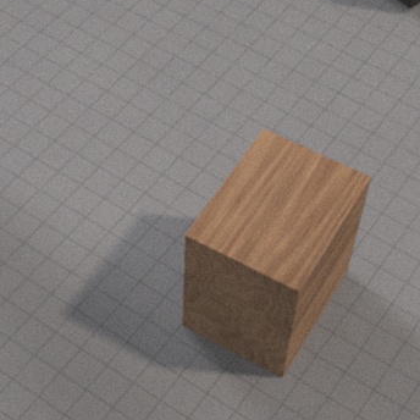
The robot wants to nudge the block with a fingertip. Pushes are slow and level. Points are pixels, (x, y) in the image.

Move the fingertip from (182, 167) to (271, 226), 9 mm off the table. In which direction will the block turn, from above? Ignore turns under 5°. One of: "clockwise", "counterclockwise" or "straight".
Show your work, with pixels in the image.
In the image, it goes mostly right.
The center of mass is at (273, 254). Projected to the push's height, it's at (269, 281).
The push's line passes above the center of mass.
Pushing right, above the center of mass, turns it clockwise.
Answer: clockwise
